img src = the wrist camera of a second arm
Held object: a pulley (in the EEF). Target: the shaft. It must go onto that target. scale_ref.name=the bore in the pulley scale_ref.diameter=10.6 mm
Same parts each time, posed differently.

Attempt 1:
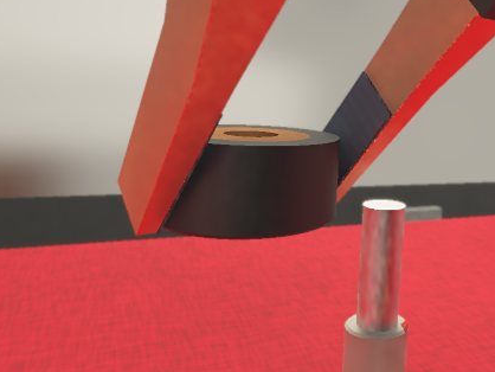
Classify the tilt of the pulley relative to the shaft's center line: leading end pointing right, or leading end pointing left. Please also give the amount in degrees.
0.0°
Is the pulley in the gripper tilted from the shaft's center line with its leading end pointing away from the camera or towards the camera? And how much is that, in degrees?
0.0°
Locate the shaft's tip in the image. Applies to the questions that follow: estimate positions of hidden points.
[384, 204]
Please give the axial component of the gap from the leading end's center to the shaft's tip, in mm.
0.1 mm

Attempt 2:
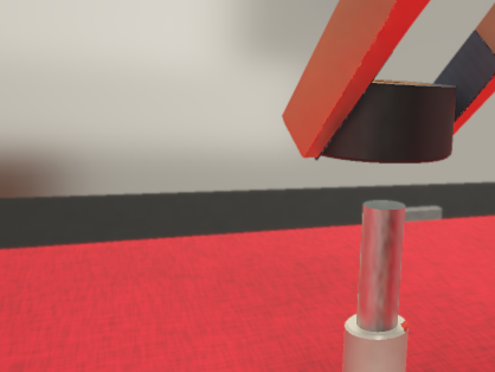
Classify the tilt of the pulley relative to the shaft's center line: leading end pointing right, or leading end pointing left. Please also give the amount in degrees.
Right, 0.1°
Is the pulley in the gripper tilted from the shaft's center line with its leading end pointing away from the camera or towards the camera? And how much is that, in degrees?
Away, 0.6°
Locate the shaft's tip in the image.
[384, 204]
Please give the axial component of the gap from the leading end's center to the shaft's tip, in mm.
12.1 mm
